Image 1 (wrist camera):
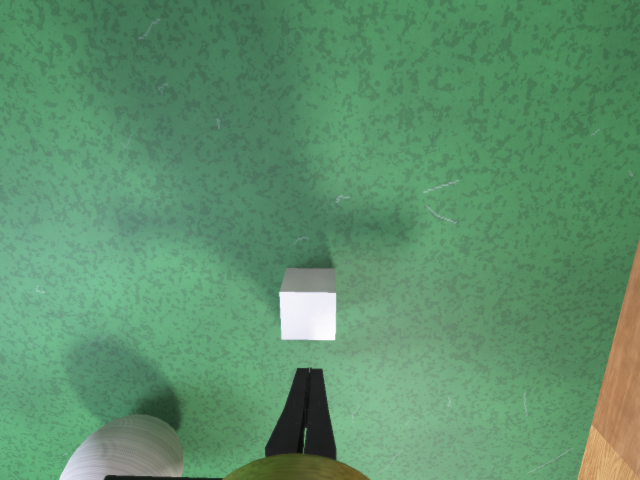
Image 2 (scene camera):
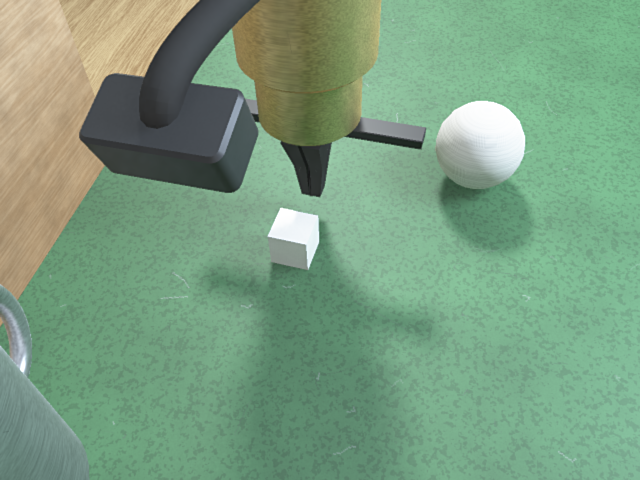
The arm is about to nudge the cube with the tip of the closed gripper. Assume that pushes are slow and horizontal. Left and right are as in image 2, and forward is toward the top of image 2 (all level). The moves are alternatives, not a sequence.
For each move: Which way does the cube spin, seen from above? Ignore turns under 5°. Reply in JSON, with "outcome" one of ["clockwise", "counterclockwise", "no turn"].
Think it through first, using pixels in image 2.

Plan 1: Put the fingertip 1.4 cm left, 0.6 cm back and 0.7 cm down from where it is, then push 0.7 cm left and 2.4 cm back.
Center of mass: (294, 239)
Path: (292, 205) to (280, 233)
Looking along the push, its line passes 1.2 cm right of the center of mass.
Pushing on the right turns it counterclockwise.
Answer: {"outcome": "counterclockwise"}

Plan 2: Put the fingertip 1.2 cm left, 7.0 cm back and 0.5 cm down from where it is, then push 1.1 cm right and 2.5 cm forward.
Center of mass: (294, 239)
Path: (291, 281) to (310, 248)
Looking along the push, its line passes 1.2 cm right of the center of mass.
Pushing on the right turns it counterclockwise.
Answer: {"outcome": "counterclockwise"}
